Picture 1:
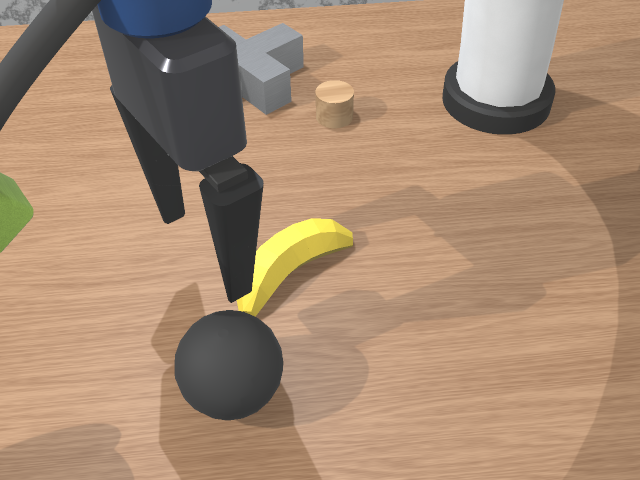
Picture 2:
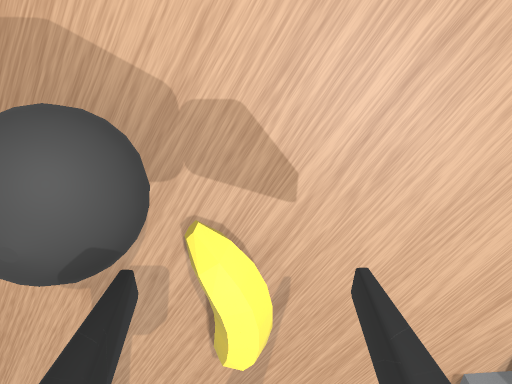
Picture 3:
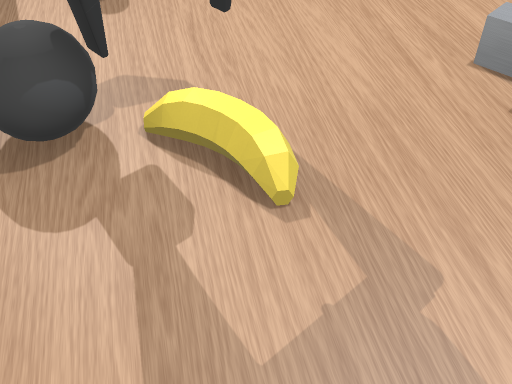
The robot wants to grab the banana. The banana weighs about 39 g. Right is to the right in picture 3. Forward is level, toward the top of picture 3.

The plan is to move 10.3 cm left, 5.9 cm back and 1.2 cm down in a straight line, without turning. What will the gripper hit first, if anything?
The ball
